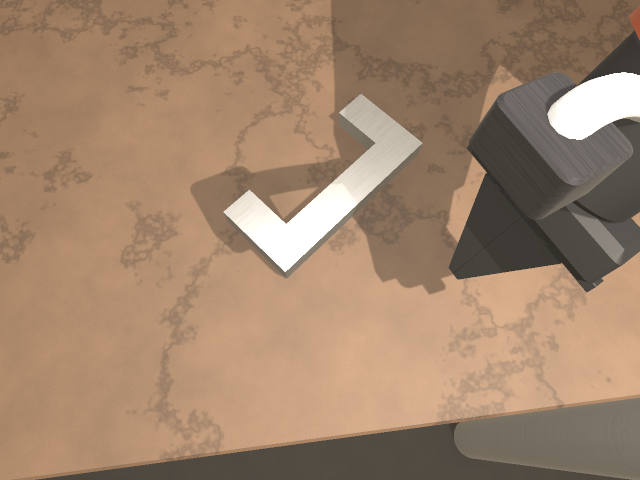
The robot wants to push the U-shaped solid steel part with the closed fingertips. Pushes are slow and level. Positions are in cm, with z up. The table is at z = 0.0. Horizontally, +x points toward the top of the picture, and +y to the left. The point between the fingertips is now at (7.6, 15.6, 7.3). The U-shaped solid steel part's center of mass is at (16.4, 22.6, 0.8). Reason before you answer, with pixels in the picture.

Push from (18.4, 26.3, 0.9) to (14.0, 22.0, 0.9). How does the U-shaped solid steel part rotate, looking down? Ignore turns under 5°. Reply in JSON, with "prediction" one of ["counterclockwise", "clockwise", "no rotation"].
Center of mass: (333, 188)
Path: (285, 165) to (342, 216)
Looking along the push, its line passes 1.2 cm right of the center of mass.
Pushing on the right turns it counterclockwise.
Answer: {"prediction": "counterclockwise"}
